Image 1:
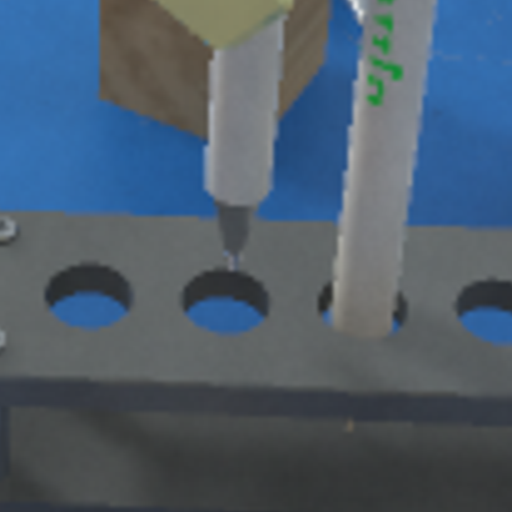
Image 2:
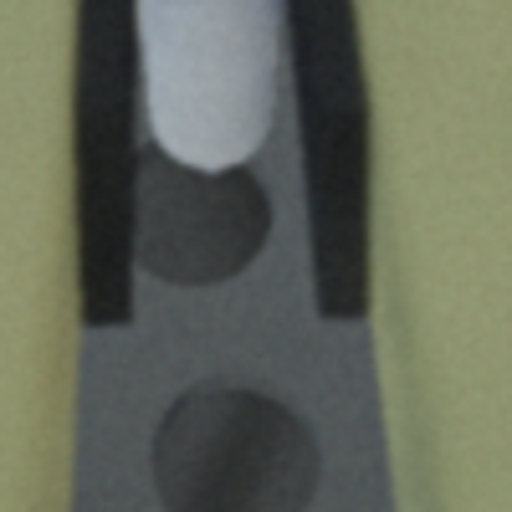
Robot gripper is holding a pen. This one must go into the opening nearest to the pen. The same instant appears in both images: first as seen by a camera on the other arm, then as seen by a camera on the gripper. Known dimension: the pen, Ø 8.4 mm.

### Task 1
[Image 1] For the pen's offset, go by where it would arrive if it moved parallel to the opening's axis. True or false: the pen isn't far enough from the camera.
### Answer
True
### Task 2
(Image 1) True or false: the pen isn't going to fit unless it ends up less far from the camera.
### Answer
False
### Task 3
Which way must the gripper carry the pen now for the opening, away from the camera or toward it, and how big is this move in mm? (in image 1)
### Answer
Away from the camera, 1 mm.
